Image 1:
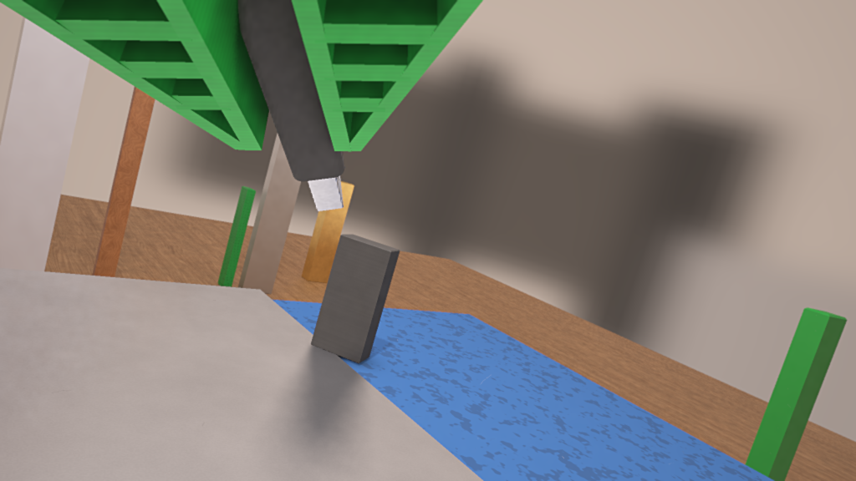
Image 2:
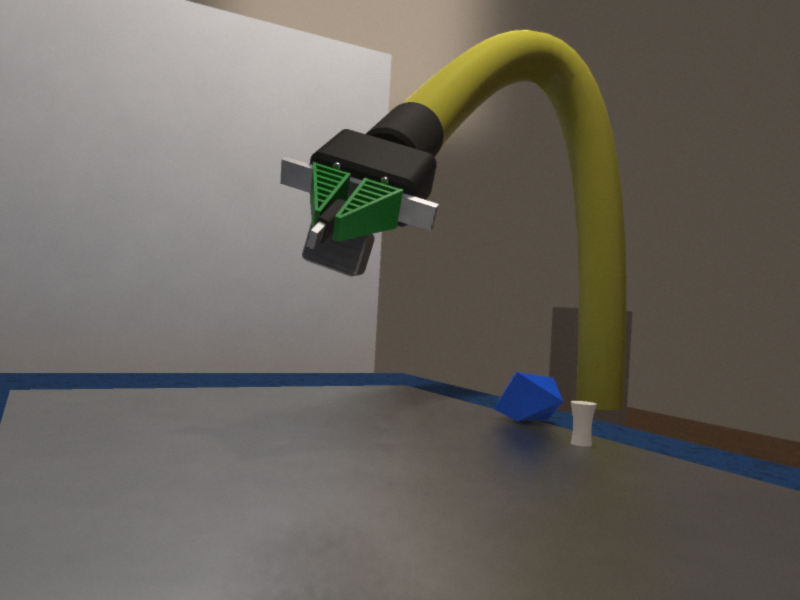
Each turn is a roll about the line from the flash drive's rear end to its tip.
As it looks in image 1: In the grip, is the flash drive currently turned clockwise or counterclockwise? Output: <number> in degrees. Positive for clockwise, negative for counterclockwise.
-10

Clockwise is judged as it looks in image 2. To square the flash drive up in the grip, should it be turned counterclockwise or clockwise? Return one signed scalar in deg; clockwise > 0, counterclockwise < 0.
-10

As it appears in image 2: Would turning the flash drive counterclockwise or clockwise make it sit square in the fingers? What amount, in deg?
10° counterclockwise

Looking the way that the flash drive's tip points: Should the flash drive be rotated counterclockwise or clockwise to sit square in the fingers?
clockwise
